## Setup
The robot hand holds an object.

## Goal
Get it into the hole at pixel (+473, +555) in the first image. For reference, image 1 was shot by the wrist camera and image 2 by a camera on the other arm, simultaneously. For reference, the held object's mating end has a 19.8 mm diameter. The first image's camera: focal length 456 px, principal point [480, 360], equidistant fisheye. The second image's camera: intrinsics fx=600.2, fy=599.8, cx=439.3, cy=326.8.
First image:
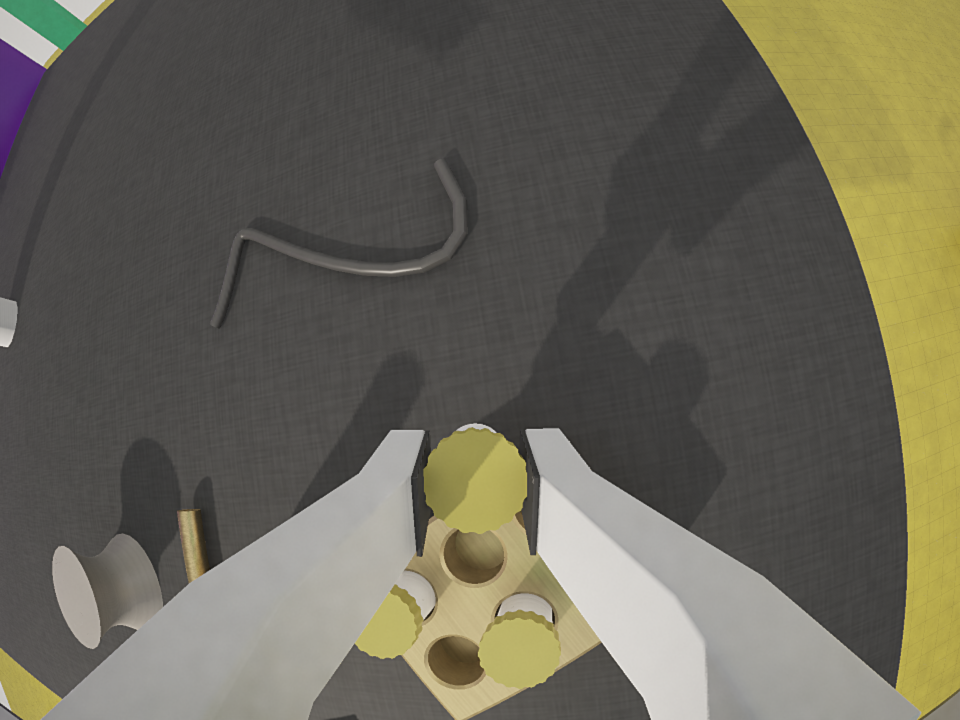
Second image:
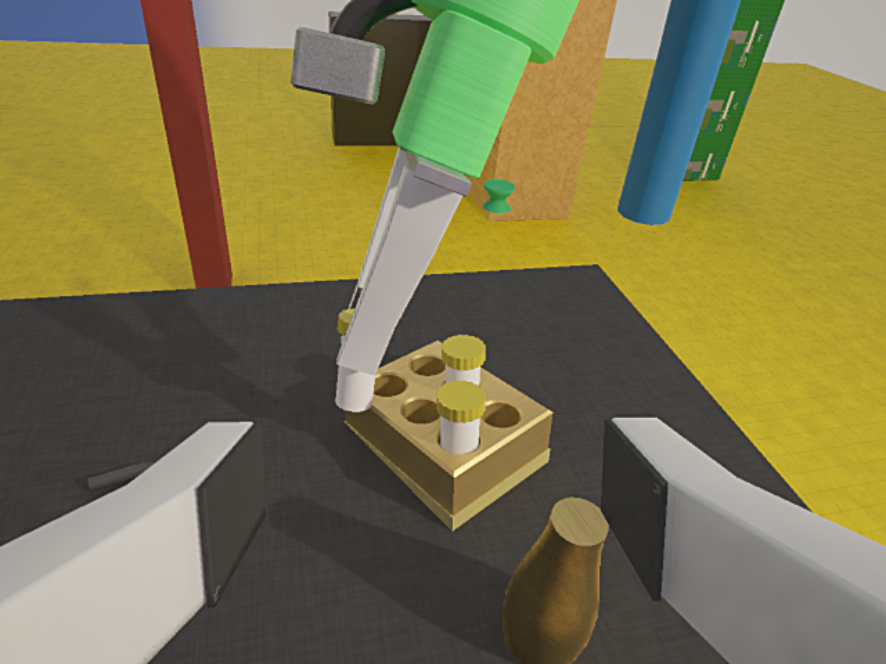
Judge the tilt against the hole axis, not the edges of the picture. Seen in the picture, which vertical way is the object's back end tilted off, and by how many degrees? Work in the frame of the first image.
Down, 8.6°

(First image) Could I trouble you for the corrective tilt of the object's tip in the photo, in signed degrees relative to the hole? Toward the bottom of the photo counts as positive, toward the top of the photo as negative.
+8.6°

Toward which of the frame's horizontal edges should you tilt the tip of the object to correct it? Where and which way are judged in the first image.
Toward the bottom edge

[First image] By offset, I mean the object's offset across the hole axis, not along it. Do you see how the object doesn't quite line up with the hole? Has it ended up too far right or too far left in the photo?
It's ended up too far right.

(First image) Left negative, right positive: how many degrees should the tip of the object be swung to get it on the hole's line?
9.0°

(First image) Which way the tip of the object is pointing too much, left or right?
It points too much to the left.

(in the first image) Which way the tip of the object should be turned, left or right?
It should be turned to the right.

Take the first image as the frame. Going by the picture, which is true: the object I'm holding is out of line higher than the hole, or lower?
higher

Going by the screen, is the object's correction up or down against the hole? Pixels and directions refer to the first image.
The correction is down on the screen.

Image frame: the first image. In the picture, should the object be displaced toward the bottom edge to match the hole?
Yes
